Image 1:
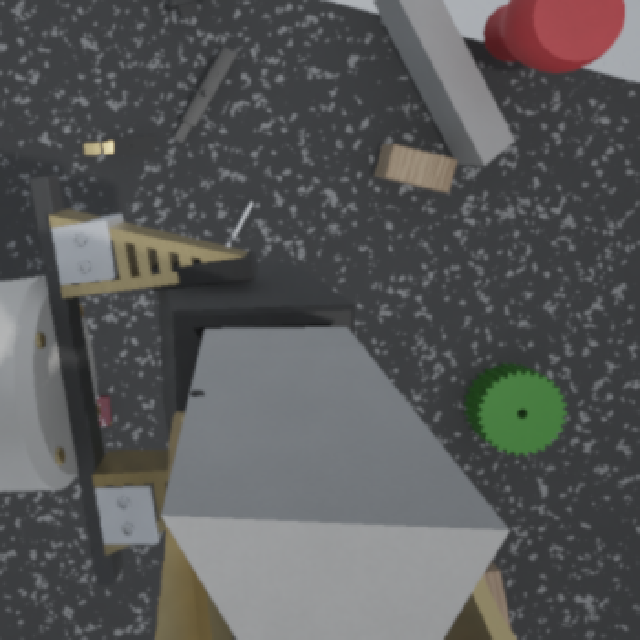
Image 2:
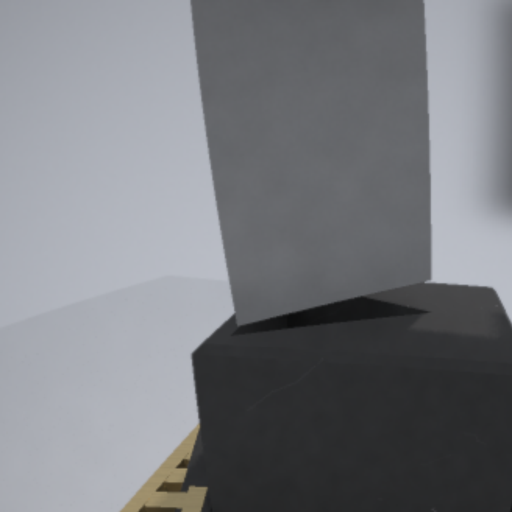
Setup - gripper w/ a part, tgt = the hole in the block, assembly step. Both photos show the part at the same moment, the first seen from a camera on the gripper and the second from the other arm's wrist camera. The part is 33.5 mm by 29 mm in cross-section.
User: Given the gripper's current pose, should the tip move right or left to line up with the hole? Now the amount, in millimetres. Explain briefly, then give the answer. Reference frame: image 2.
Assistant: Tip at [319, 281], hole at [317, 305]
Gap along the axis ≈ 3.7 mm
Pushed straight in, it lands at [319, 301]
Its miss has a component of 1.7 px right
Scale that way ≈ 5.77 px/mm
Offset = 1.7 / 5.77 = 0.3 mm
Final answer: 0.3 mm left
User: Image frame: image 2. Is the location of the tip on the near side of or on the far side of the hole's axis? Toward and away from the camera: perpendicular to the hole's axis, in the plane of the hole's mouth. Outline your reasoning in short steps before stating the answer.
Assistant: Image 2: tip at [319, 281], hole at [317, 305]
Image 1: tip at [276, 367], hole at [263, 364]
Let g be the gap along the axis, d the offset away from image 2's camera, and s the offset to the right in image 2
s ≈ 0.3 mm
In image 2 it looks 4.3 mm out along the axis: 0.96 g + 0.28 d = 4.3
In image 1 it looks 2.3 mm across the axis (right is positive): 0.94 d - 0.35 s = 2.3
Solving: g = 3.7 mm, d = 2.6 mm
Final answer: far side
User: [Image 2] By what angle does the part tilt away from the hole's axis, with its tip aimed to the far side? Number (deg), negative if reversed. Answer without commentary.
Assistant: 8
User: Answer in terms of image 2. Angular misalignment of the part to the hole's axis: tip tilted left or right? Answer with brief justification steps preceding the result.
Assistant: Tip at [319, 281]
30 mm back along its center line: [302, 108]
If it were straight, that would be at [320, 107]
The difference has a component of 17.3 px left
At about 6.31 px/mm, that's 17.3 / 6.31 = 2.7 mm
Its rear end leans asin(2.7 / 30) = 5° that way, so its tip points right
Final answer: right
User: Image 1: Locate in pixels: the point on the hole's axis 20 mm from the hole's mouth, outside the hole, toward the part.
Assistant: [280, 389]
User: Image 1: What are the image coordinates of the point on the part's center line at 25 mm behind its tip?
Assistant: [282, 394]
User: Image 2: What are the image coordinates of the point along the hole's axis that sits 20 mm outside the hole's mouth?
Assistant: [317, 189]
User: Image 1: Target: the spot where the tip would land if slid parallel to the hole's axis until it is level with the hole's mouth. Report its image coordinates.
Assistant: [273, 363]
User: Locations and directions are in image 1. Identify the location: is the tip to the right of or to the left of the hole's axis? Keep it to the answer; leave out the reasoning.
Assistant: right
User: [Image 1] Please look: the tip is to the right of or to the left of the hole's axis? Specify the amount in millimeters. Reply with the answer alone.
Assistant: 2.5 mm right
